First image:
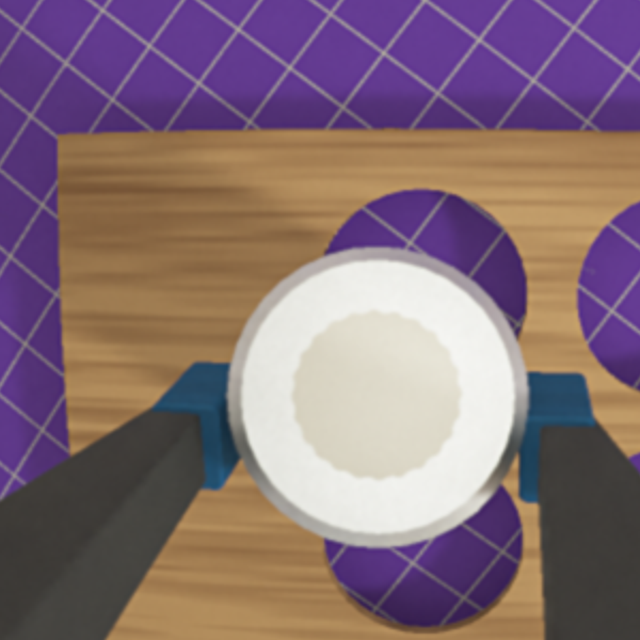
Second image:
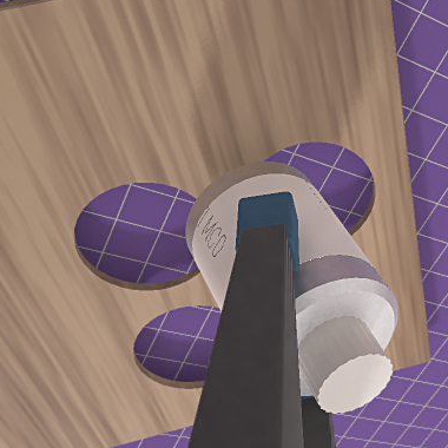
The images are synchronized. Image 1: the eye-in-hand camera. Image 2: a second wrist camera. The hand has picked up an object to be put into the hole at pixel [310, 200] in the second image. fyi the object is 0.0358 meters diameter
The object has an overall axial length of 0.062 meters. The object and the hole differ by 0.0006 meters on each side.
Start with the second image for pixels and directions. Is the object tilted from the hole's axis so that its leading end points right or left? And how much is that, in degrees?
14 deg left
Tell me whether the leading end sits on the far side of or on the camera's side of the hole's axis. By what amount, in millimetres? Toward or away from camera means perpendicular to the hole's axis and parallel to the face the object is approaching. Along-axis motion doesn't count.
6.2 mm to the camera's side
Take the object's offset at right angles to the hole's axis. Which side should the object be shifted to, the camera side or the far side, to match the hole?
The far side, 6.2 mm.
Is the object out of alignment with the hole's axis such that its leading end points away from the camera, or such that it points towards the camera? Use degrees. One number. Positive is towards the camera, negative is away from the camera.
4
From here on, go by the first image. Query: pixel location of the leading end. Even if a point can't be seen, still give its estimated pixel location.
(380, 401)
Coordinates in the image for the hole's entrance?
(421, 295)
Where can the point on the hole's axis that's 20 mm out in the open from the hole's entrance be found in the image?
(415, 311)
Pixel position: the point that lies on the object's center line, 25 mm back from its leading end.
(379, 399)
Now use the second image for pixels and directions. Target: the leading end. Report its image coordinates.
(250, 216)
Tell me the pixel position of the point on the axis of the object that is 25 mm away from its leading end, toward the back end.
(288, 276)
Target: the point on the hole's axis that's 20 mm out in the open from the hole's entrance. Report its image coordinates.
(324, 244)
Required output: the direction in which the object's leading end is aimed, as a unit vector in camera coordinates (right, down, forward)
[-0.48, -0.64, 0.60]
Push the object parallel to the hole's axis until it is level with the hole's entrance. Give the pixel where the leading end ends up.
(246, 195)
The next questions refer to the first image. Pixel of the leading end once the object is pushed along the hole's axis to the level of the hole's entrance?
(384, 389)
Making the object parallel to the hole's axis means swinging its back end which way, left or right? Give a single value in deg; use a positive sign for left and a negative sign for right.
5
